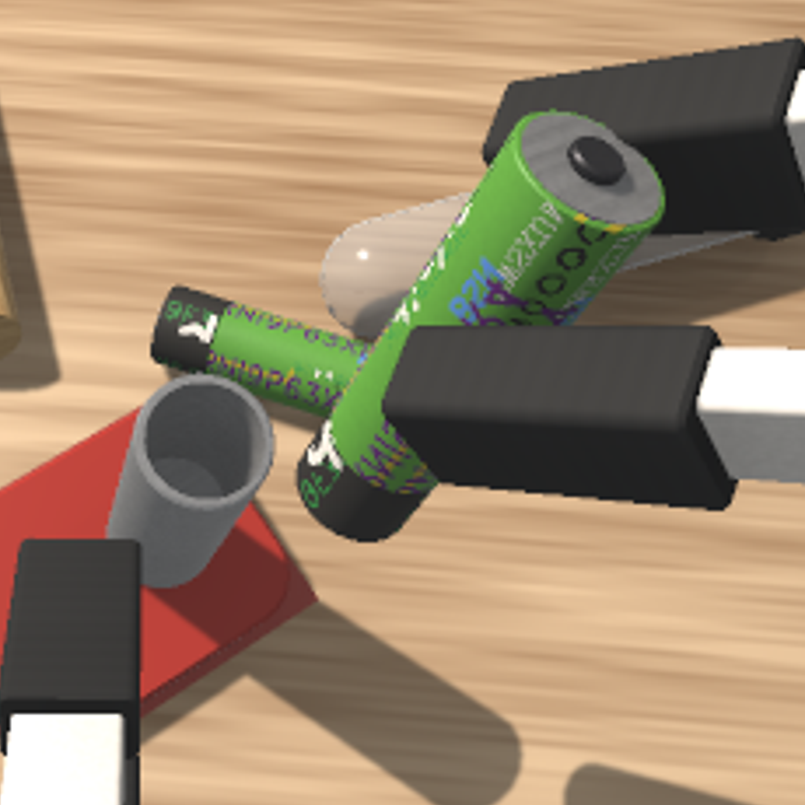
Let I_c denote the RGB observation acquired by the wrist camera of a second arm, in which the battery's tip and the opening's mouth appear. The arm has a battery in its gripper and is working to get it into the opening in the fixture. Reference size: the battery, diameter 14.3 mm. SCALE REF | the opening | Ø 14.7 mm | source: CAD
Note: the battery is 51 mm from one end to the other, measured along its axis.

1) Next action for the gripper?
Tilt the battery's back end 9.7° left and 17.7° toward the bottom of the picture, pivoting on its tip. Shift the battery 17 mm left and 7 mm toward the top of the picture. Then push it straight in.
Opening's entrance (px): (205, 440)
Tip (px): (351, 491)
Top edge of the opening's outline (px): (204, 382)
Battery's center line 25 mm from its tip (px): (451, 356)
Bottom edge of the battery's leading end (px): (361, 544)
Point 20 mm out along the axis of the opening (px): (233, 380)
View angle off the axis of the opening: 20.1°
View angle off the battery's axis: 42.0°
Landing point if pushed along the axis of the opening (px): (342, 500)
